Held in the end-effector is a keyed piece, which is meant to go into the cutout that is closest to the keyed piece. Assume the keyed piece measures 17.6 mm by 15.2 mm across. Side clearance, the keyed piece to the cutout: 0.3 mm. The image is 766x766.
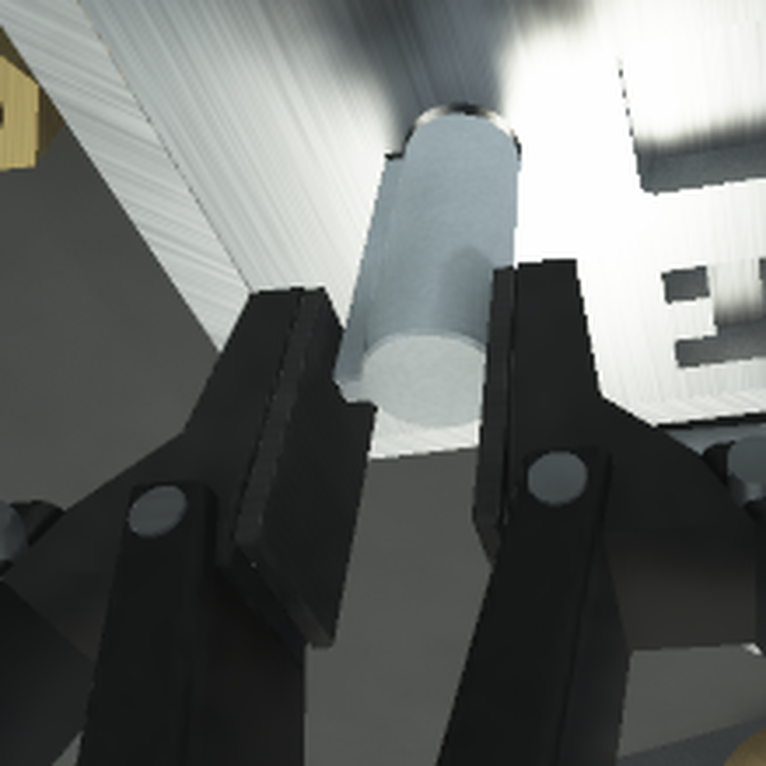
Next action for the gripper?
Twist the keyed piece 3° counterclockwise, as seen from its back end. Then slide it straight in.
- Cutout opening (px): (463, 155)
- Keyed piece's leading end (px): (462, 162)
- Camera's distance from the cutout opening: 12.7 cm
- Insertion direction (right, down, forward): [0.02, -0.70, 0.71]
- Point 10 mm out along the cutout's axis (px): (457, 202)
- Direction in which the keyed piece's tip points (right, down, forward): [0.02, -0.70, 0.71]
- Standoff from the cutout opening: 1.3 mm
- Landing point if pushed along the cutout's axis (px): (463, 156)
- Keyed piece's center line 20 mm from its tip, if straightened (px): (449, 263)
